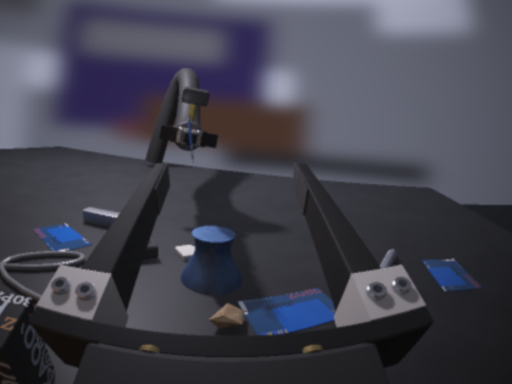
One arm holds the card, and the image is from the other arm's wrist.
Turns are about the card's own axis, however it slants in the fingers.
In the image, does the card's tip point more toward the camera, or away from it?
toward

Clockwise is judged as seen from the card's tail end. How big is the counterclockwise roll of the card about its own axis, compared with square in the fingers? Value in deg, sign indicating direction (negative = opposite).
-14.7
